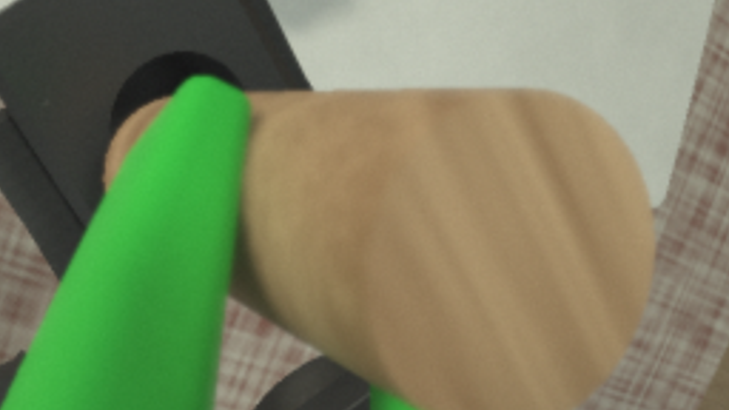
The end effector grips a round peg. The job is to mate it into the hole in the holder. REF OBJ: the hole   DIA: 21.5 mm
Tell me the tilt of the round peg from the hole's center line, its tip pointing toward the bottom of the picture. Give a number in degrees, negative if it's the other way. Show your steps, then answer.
Tip at (181, 174)
50 mm back along its center line: (333, 214)
If it were straight, that would be at (319, 267)
The difference has a component of 50.0 px toward the top of the picture
At about 11.34 px/mm, that's 50.0 / 11.34 = 4.4 mm
Its back end leans asin(4.4 / 50) = 5° that way, so its tip points toward the bottom of the picture
So: +5
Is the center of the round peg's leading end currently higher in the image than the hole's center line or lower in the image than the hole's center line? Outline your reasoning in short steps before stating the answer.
Tip at (181, 174), hole at (182, 124)
Gap along the axis ≈ 12.2 mm
Pushed straight in, it lands at (162, 161)
Its miss has a component of 35.5 px toward the bottom of the picture
Scale that way ≈ 6.77 px/mm
Offset = 35.5 / 6.77 = 5.2 mm
So: lower
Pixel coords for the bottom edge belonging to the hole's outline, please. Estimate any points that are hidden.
(185, 196)
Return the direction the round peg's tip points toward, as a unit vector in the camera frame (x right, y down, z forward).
[-0.46, -0.17, 0.87]
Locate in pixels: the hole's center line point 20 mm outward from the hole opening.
(219, 141)
